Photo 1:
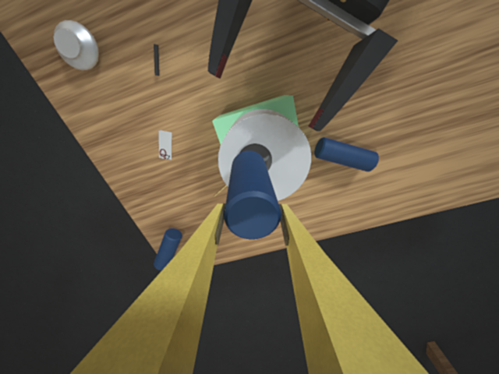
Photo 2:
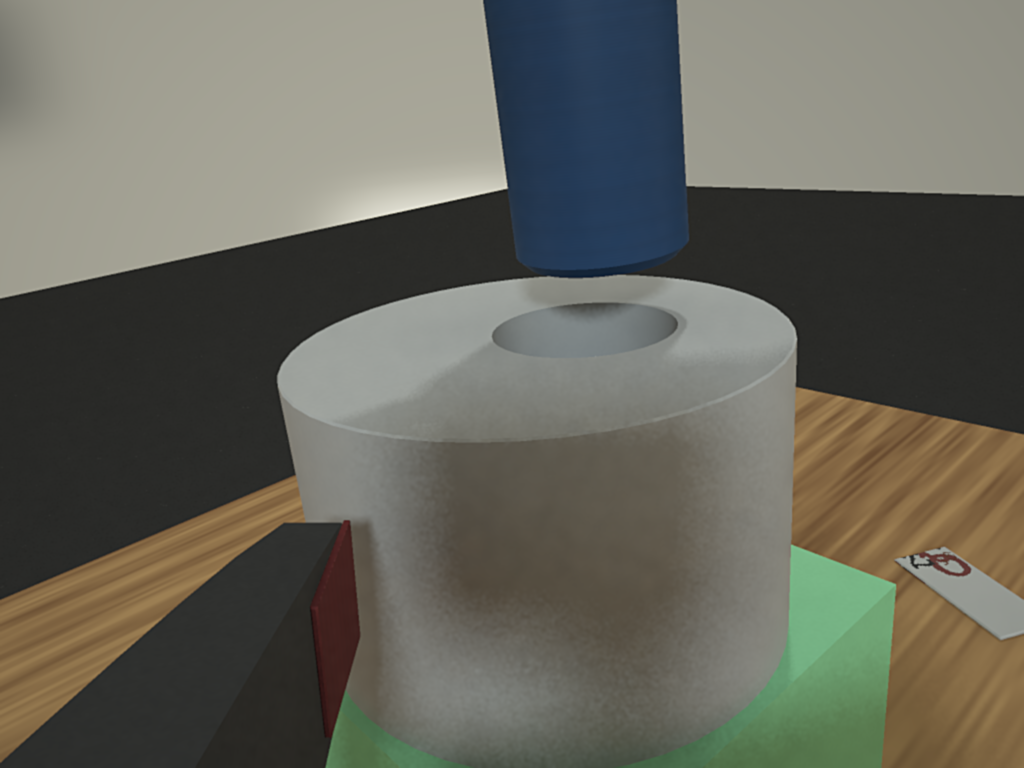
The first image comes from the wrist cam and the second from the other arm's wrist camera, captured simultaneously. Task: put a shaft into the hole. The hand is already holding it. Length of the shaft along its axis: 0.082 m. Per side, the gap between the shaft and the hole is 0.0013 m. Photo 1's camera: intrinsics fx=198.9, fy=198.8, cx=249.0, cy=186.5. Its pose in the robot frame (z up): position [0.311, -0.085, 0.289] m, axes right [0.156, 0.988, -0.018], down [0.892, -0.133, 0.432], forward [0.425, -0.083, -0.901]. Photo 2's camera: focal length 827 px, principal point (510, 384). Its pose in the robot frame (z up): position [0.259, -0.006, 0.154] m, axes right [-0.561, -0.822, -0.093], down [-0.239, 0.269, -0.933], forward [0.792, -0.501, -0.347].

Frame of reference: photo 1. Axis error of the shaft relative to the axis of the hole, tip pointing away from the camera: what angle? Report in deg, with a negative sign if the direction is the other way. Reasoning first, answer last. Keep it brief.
If it were straight, the shaft would be seen about 20° from end-on
It's seen about 19° from end-on
Its rear end leans 20 - 19 = 1° towards the camera, so its tip points away from the camera
Answer: 1
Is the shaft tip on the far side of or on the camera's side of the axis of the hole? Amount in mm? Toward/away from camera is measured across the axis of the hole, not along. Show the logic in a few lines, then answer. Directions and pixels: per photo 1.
Photo 1: tip at (248, 166), hole at (254, 160)
Photo 2: tip at (602, 256), hole at (583, 327)
Let g be the gap along the axis, d the offset away from photo 1's camera, and s the offset to the right in photo 1
s ≈ -5.5 mm
In photo 1 it looks 5.0 mm out along the axis: 0.31 g + 0.95 d + 0.05 s = 5.0
In photo 2 it looks 12.0 mm out along the axis: 0.96 g + 0.26 d - 0.14 s = 12.0
Solving: g = 11.2 mm, d = 1.9 mm
Answer: Far side, 1.9 mm
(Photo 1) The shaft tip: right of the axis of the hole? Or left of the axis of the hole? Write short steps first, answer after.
Tip at (248, 166), hole at (254, 160)
Gap along the axis ≈ 11.2 mm
Pushed straight in, it lands at (248, 162)
Its miss has a component of 6.0 px left
Scale that way ≈ 1.08 px/mm
Offset = 6.0 / 1.08 = 5.6 mm
Answer: Left
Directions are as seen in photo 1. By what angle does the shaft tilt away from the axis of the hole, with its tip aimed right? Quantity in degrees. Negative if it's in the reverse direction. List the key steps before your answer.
Tip at (248, 166)
50 mm back along its center line: (250, 191)
If it were straight, that would be at (246, 192)
The difference has a component of 3.7 px right
At about 1.53 px/mm, that's 3.7 / 1.53 = 2.4 mm
Its rear end leans asin(2.4 / 50) = 3° that way, so its tip points left
Answer: -3
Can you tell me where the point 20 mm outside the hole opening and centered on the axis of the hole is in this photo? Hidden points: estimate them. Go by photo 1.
(255, 168)
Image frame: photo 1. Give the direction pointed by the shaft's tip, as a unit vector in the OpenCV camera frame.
[-0.03, -0.42, 0.91]
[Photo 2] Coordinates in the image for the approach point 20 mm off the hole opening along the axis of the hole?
(576, 211)
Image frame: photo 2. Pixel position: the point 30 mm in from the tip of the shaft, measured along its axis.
(585, 74)
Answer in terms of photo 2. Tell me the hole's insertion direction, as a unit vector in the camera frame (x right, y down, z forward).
[0.09, 0.93, 0.35]
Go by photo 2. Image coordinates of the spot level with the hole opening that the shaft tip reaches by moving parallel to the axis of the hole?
(605, 319)
